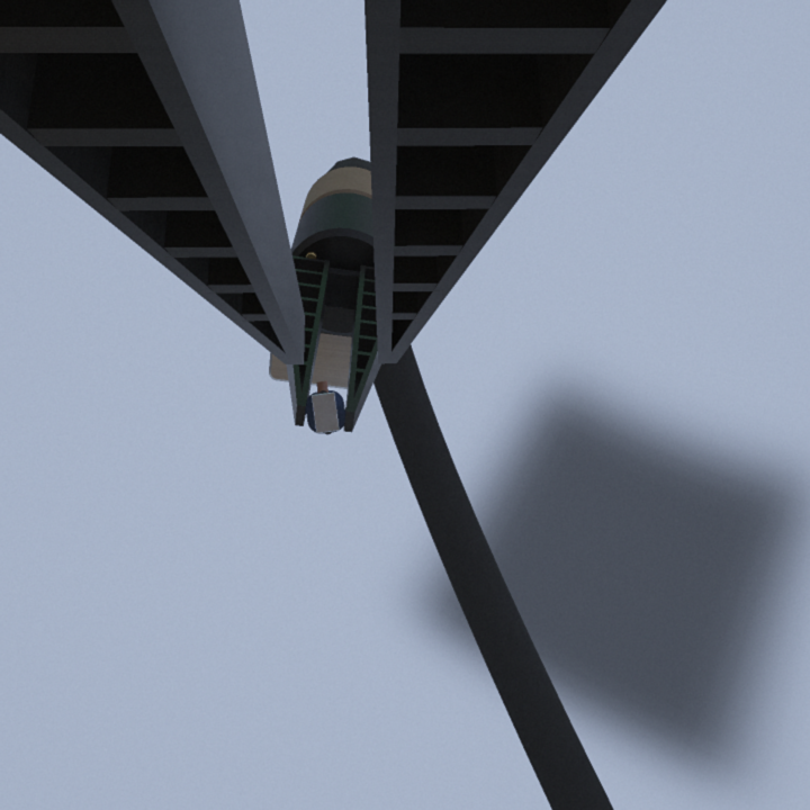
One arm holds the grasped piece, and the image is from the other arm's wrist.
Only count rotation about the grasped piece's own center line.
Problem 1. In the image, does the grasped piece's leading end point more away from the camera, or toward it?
Toward
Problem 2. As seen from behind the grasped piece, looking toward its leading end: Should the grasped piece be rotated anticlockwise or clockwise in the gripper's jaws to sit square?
Anticlockwise
